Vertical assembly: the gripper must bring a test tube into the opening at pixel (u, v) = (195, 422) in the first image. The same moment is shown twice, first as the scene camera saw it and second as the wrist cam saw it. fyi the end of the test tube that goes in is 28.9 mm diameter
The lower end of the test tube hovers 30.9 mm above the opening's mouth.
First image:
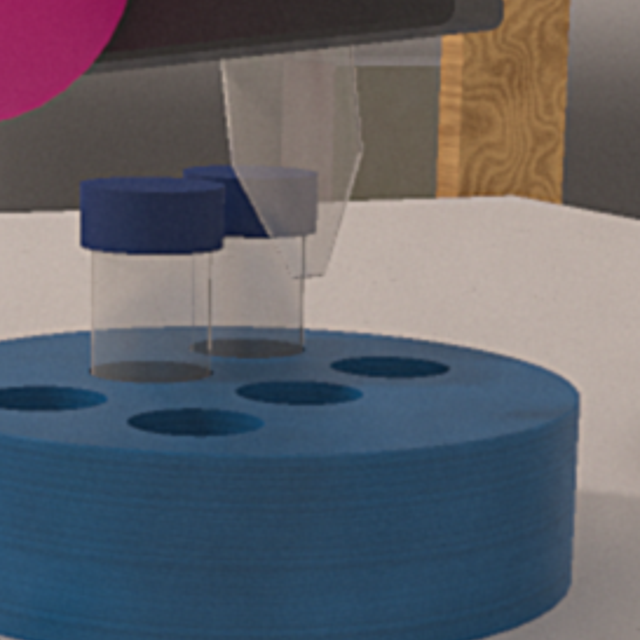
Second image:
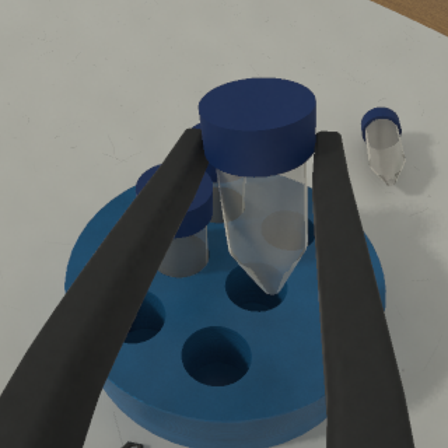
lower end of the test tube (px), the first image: [308, 276]
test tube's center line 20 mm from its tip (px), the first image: [299, 186]
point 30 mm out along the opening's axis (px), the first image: [197, 286]
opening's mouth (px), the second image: [216, 355]
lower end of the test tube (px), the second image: [272, 287]
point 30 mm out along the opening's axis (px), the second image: [214, 318]
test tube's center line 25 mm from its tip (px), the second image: [267, 243]
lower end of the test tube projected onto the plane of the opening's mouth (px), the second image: [267, 327]
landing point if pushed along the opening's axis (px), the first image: [305, 413]
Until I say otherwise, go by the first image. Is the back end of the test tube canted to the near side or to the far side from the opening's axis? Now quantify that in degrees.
far side, 5.0°
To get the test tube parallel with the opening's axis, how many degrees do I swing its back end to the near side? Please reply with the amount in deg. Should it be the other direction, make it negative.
+5.0
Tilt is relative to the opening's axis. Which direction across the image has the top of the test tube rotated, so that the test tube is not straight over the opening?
Left
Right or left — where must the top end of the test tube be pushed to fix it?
It must be pushed to the right.
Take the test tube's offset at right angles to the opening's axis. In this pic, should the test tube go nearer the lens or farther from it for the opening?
Nearer
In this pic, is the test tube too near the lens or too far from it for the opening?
Too far
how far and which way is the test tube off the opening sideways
24.3 mm right
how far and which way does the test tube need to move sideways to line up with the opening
24.3 mm left
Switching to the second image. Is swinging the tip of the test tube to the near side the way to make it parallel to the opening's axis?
no
